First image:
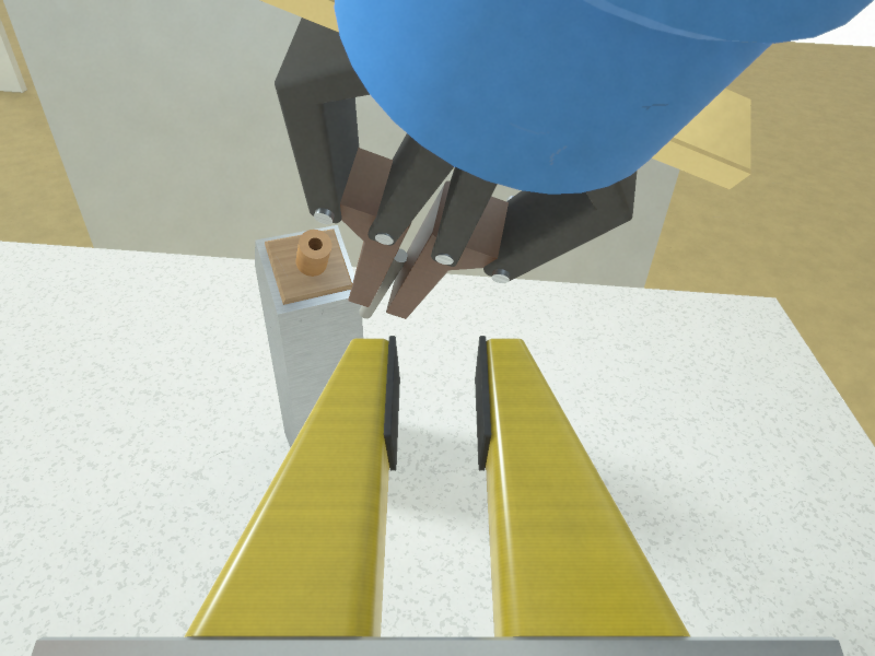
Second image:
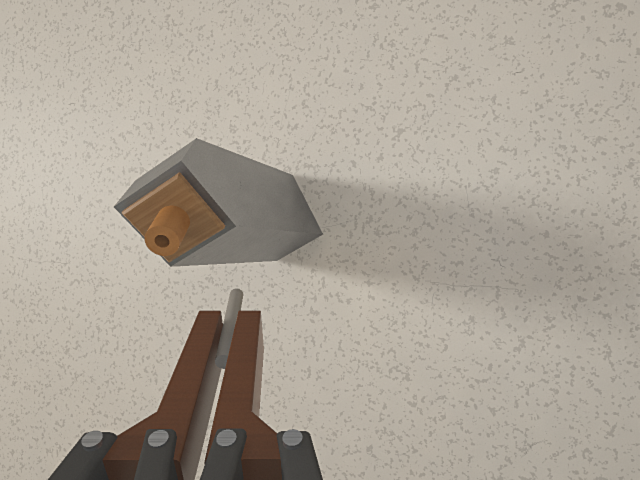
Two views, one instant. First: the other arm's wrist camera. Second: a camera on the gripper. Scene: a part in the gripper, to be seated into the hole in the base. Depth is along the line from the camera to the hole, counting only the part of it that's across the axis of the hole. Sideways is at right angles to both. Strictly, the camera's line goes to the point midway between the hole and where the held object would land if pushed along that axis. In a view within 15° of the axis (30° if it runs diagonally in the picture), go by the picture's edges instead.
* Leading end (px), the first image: (365, 312)
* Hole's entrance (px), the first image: (315, 244)
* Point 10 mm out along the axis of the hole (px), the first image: (318, 231)
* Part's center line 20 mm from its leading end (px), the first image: (381, 287)
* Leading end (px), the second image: (236, 294)
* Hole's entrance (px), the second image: (162, 241)
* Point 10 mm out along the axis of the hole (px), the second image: (153, 256)
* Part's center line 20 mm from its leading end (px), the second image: (230, 323)
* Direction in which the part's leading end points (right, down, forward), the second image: [-0.06, -0.39, 0.92]
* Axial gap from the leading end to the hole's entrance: 2.4 mm
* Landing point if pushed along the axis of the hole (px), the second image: (237, 290)
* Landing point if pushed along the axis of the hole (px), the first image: (364, 314)

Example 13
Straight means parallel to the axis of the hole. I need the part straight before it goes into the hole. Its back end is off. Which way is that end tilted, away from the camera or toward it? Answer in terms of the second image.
Toward the camera.

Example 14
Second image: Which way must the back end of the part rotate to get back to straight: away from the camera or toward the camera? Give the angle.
Away from the camera, 7.6°

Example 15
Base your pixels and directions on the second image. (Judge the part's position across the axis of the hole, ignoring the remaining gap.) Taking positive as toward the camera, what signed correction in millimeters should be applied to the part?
+9.3 mm

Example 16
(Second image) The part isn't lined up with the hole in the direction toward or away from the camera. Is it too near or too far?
Too far

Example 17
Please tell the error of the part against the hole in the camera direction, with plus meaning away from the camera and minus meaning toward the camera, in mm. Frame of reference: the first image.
-20.8 mm

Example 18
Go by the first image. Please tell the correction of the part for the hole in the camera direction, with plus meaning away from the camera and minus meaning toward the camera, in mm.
+20.8 mm
